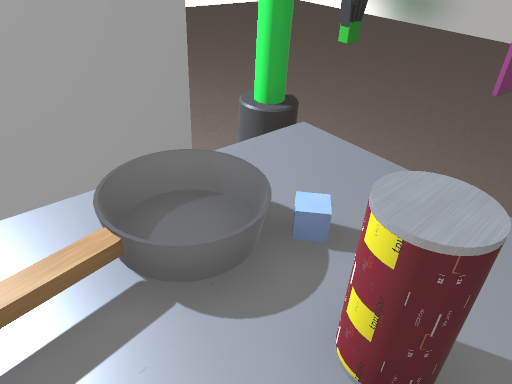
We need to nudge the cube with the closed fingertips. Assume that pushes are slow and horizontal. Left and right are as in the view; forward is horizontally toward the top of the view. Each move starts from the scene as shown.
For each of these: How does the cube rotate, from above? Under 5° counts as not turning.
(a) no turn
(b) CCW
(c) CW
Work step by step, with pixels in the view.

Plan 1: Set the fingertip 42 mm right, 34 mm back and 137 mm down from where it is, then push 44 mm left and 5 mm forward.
Center of mass: (311, 216)
Path: (375, 213) to (325, 208)
The line of the push goes through the center of mass.
That leaves almost no lever to turn it.
Answer: a

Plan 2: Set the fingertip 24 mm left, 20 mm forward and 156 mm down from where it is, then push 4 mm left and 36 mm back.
Center of mass: (311, 216)
Path: (295, 194) to (294, 215)
Looking along the push, its line passes 15 mm right of the center of mass.
Pushing on the right turns it counterclockwise.
Answer: b

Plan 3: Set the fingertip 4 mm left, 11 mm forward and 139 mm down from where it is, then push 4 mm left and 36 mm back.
Center of mass: (311, 216)
Path: (317, 185) to (317, 206)
Looking along the push, its line passes 5 mm left of the center of mass.
Pushing on the left turns it clockwise.
Answer: c

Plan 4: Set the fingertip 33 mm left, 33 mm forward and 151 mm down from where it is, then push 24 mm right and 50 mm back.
Center of mass: (311, 216)
Path: (286, 183) to (314, 212)
Looking along the push, its line passes 9 mm left of the center of mass.
Pushing on the left turns it clockwise.
Answer: c

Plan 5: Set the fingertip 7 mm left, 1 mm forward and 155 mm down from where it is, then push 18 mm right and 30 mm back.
Center of mass: (311, 216)
Path: (313, 205) to (336, 224)
Looking along the push, its line passes 21 mm left of the center of mass.
Pushing on the left turns it clockwise.
Answer: c

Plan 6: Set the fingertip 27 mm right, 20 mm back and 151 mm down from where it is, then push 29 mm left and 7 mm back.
Center of mass: (311, 216)
Path: (352, 215) to (322, 218)
The line of the push goes through the center of mass.
That leaves almost no lever to turn it.
Answer: a

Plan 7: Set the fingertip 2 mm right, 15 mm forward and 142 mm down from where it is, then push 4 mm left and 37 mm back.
Center of mass: (311, 216)
Path: (322, 186) to (323, 208)
Looking along the push, its line passes 11 mm left of the center of mass.
Pushing on the left turns it clockwise.
Answer: c

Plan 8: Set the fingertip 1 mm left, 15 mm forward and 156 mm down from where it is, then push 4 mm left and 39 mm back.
Center of mass: (311, 216)
Path: (317, 198) to (318, 221)
Looking along the push, its line passes 8 mm left of the center of mass.
Pushing on the left turns it clockwise.
Answer: c
